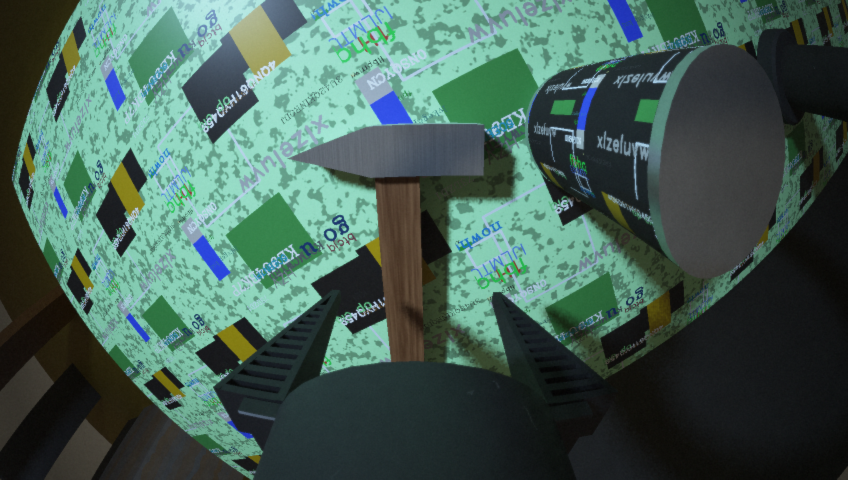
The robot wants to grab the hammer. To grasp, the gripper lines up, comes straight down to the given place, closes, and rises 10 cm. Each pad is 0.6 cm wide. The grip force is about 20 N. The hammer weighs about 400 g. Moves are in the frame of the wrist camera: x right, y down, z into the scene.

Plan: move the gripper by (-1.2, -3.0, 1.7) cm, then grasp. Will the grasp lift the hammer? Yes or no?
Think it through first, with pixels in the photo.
Open fingertips: (326, 230) and (462, 232)
Their height above the table: 2.3 cm
Way in: clear.
Between the pads: nothing. They close 0.5 cm short of it.
Answer: No
